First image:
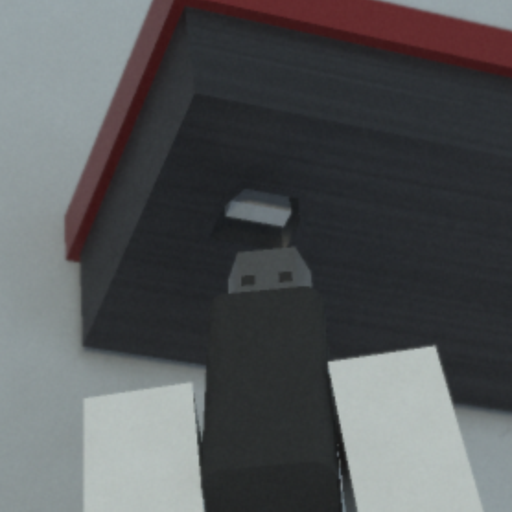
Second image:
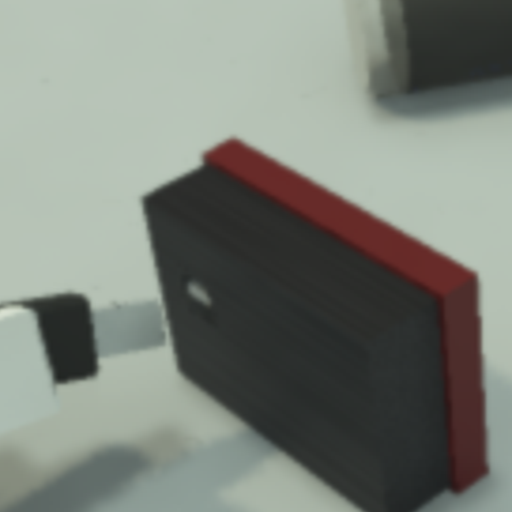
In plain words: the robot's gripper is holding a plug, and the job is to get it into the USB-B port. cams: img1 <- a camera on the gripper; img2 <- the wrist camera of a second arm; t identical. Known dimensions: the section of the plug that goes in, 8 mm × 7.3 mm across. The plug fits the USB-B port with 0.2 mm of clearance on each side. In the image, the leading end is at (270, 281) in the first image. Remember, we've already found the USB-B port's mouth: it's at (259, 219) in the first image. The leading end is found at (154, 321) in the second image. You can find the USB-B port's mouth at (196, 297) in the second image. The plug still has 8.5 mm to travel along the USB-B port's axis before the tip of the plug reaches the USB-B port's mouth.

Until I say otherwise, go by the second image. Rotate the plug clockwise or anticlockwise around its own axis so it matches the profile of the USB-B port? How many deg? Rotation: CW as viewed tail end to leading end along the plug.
clockwise, 26°
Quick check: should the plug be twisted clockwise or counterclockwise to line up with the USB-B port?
clockwise
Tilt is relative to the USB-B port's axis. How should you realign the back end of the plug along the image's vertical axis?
Tilt it down
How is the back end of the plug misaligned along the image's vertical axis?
Tilted up
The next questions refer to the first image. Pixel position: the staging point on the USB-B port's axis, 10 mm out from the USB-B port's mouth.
(270, 293)
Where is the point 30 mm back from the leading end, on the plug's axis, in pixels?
(274, 473)
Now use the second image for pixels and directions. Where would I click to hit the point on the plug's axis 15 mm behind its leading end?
(67, 337)
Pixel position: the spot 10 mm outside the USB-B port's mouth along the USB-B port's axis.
(146, 326)
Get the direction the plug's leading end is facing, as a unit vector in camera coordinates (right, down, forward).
[0.84, -0.17, 0.51]
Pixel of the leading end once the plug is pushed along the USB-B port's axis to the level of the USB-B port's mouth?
(196, 297)
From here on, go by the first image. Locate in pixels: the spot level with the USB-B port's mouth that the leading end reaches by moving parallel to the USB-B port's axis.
(260, 218)
